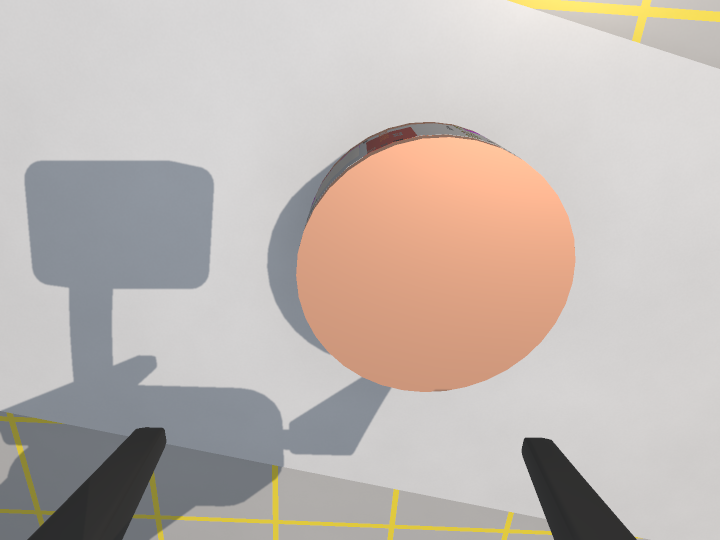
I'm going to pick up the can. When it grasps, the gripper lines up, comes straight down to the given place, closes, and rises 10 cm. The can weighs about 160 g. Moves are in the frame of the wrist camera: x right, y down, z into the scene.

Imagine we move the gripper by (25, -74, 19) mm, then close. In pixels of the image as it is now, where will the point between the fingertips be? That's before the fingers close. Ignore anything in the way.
(431, 168)

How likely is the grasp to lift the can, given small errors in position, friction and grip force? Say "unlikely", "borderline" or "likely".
unlikely
